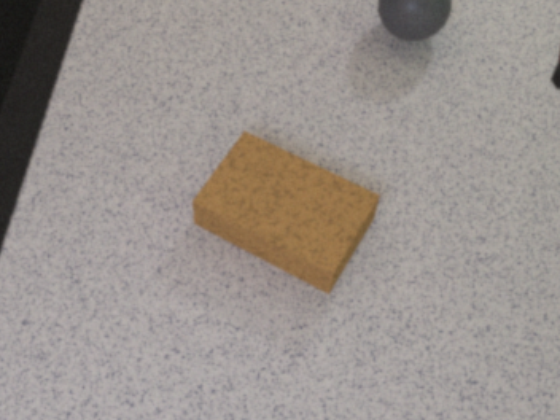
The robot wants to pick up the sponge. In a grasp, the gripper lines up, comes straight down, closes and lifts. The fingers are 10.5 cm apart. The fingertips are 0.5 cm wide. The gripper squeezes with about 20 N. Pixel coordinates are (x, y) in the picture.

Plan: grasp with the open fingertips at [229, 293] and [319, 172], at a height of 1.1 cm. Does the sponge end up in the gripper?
Yes.
